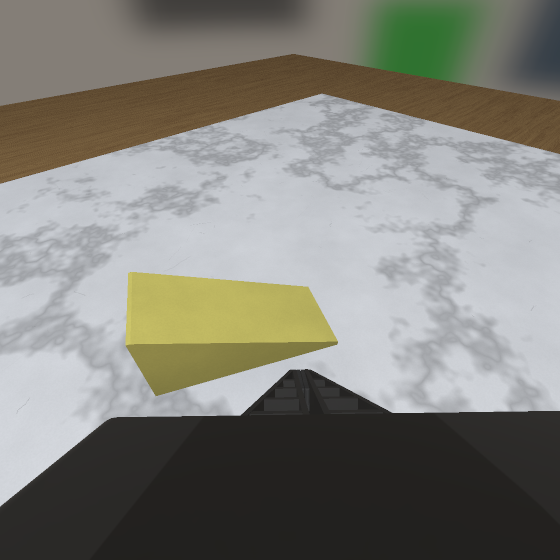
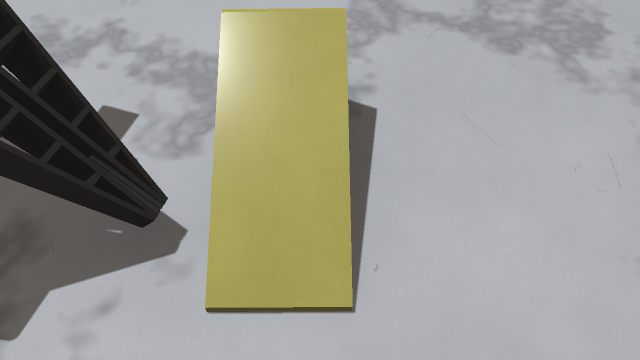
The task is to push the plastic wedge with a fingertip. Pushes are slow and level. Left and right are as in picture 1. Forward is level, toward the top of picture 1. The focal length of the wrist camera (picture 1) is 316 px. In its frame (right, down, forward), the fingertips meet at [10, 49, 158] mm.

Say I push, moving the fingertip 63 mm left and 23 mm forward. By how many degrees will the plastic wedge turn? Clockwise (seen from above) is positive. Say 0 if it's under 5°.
19

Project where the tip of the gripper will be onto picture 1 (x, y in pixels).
[183, 341]
